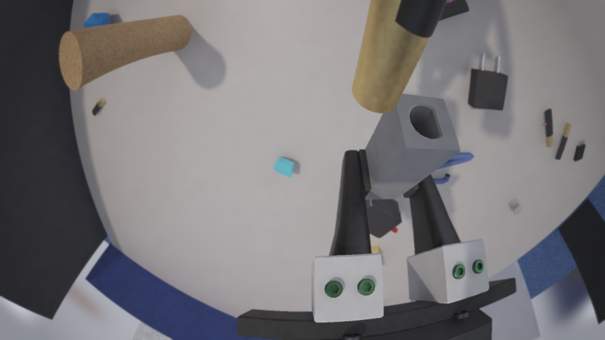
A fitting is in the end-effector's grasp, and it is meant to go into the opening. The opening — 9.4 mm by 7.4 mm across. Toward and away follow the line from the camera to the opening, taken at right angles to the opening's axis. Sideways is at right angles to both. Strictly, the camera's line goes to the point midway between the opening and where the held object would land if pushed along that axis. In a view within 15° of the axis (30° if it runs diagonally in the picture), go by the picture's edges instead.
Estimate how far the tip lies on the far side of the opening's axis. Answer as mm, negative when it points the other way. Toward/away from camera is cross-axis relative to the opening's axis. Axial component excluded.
-11

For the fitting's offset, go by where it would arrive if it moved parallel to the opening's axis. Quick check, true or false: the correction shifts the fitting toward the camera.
False

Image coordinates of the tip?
[375, 94]

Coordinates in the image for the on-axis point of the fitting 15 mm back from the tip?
[400, 25]

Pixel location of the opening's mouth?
[427, 120]

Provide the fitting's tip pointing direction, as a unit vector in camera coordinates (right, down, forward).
[0.02, 0.37, 0.93]

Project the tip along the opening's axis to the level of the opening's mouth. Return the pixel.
[364, 121]

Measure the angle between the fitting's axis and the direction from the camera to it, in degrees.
44°

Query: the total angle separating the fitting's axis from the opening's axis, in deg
0°
